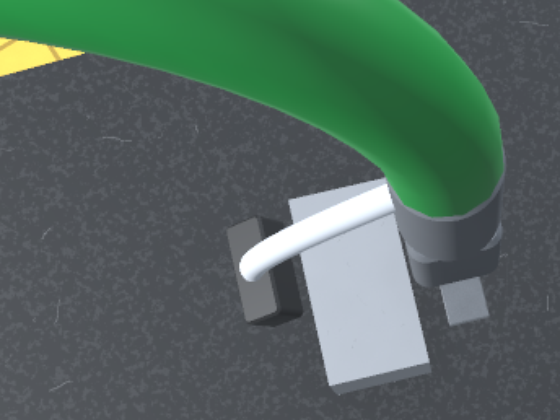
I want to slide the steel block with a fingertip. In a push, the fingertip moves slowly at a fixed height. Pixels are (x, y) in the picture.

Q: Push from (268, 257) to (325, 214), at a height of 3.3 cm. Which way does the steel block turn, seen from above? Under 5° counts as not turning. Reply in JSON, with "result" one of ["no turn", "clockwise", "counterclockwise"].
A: {"result": "clockwise"}
